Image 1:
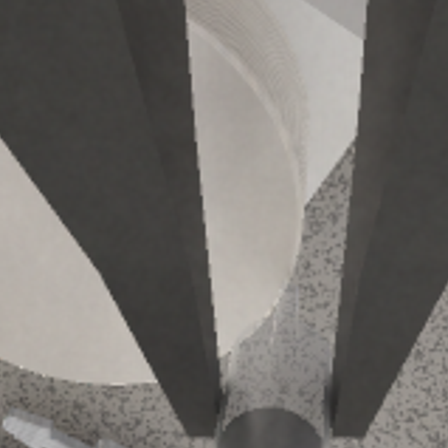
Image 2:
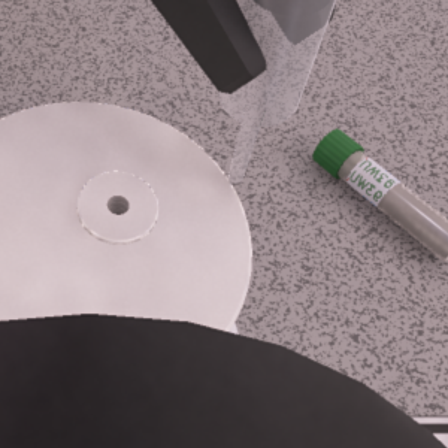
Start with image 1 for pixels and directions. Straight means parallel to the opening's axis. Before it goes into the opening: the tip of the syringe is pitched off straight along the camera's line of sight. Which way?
Away from the lens

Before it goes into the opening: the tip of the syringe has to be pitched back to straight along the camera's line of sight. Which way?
Toward the lens

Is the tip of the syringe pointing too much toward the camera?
No

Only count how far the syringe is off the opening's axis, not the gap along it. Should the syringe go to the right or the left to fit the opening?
It should go to the left.

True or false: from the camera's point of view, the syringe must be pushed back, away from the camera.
False
